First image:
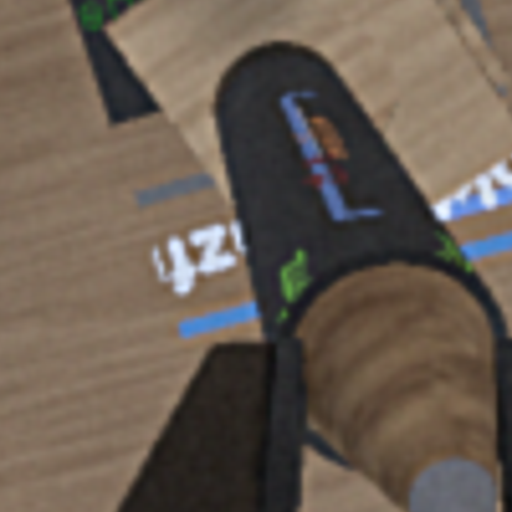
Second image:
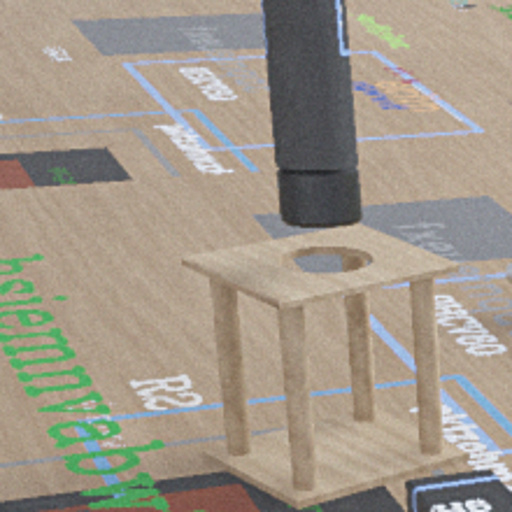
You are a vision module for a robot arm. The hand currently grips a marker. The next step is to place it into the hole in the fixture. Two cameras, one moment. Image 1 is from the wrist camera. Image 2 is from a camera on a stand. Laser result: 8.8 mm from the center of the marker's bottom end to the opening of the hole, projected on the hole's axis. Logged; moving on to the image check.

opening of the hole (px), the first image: (320, 92)
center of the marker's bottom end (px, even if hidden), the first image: (280, 106)
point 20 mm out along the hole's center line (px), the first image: (312, 128)
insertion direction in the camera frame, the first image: [0.03, -0.31, 0.95]
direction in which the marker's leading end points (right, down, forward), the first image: [-0.13, -0.30, 0.95]
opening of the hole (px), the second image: (326, 259)
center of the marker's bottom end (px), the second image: (322, 223)
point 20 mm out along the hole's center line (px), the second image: (318, 162)
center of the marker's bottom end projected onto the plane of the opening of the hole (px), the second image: (325, 266)
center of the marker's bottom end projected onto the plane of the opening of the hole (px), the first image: (285, 92)

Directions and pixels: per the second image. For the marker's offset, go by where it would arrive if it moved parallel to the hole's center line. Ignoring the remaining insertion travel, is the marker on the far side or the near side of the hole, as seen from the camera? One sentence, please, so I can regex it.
It is on the near side.

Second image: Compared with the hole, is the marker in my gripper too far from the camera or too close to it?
It's too close to the camera.

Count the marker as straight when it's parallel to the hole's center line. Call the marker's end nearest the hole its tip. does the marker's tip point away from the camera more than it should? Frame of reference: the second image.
no

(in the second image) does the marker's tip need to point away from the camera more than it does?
yes
